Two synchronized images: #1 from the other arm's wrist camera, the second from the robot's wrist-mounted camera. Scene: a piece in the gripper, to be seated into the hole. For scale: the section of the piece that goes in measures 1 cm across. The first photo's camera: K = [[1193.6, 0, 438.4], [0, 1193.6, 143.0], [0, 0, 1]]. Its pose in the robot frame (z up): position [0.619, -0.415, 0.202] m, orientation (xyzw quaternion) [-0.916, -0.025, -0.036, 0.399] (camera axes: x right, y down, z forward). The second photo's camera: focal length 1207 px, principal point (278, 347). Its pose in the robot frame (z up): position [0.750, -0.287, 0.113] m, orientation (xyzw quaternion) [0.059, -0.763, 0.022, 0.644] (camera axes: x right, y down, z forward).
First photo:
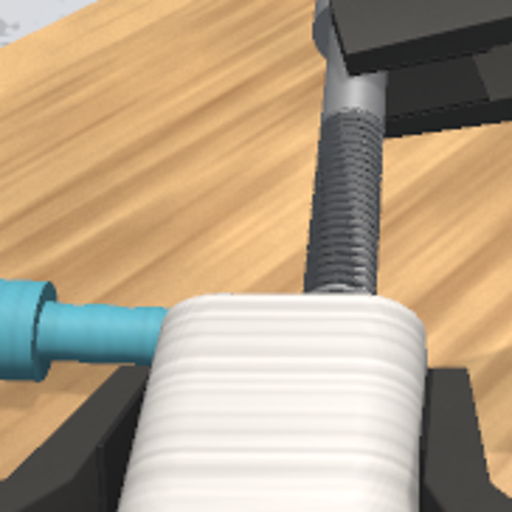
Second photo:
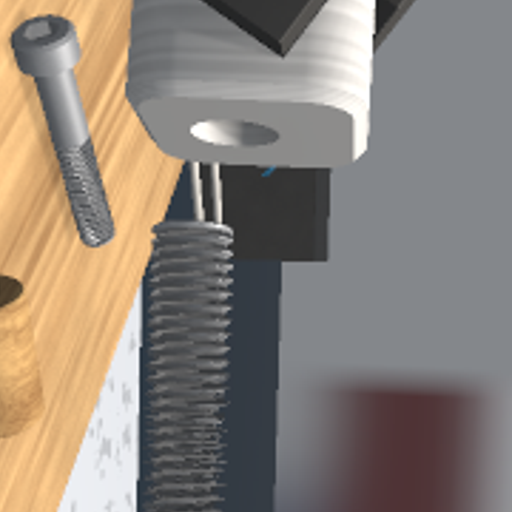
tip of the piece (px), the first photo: (338, 311)
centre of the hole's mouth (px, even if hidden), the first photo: (307, 369)
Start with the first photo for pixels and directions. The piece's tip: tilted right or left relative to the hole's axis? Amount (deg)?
right, 1°
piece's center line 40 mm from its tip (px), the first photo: (353, 103)
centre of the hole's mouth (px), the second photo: (235, 133)
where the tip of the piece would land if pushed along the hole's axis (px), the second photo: (200, 126)
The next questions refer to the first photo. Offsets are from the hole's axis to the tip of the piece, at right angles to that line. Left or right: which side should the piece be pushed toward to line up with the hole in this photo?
left
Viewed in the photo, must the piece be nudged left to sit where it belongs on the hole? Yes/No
Yes
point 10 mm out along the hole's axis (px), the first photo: (314, 305)
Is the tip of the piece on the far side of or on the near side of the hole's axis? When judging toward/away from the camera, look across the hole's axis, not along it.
far side
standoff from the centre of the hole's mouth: 12.3 mm
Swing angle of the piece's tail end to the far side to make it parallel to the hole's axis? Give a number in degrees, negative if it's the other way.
2
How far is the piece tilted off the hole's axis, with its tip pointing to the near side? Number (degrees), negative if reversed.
-2
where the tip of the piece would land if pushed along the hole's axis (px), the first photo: (330, 389)
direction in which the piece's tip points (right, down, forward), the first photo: [0.00, 0.70, -0.71]
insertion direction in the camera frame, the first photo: [-0.02, 0.68, -0.73]
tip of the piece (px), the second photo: (192, 227)
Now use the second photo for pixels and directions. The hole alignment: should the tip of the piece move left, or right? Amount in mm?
right, 4.2 mm
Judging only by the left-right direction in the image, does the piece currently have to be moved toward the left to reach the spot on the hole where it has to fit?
No
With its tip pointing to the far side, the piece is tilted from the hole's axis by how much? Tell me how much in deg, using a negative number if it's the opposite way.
-1
